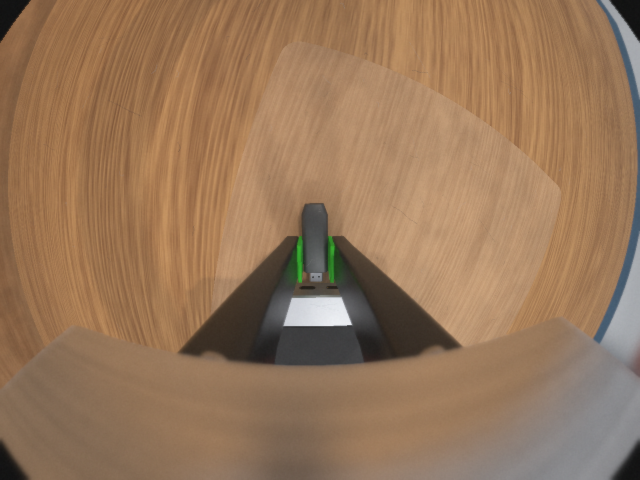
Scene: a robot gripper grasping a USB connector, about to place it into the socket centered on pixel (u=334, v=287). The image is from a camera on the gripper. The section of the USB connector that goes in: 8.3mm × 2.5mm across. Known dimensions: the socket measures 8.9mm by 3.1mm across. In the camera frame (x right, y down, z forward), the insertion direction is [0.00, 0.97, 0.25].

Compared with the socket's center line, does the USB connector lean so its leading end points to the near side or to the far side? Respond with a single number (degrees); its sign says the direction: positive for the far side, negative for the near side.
3
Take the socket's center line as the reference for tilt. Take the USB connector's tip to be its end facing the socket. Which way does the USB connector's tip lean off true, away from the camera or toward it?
Away
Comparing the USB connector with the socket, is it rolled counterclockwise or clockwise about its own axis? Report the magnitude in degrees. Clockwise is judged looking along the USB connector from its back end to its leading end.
Unclear from this view: somewhere between 26 degrees clockwise and 9 degrees counterclockwise. I'd look again from closer, or from another side.
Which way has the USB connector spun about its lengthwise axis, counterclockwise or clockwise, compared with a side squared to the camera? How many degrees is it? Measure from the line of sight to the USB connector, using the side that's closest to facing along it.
Can't tell exactly from this view: somewhere between 16 degrees clockwise and 19 degrees counterclockwise. I'd look again from closer, or from another side.
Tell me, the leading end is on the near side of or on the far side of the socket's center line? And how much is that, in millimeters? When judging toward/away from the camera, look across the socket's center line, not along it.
0.7 mm to the far side
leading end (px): [316, 280]
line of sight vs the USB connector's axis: 63 degrees
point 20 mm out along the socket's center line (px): [335, 257]
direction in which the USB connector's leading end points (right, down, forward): [0.02, 0.95, 0.30]
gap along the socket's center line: 4.1 mm
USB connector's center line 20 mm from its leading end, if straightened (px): [316, 249]
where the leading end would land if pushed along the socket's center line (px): [316, 286]
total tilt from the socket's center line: 3 degrees
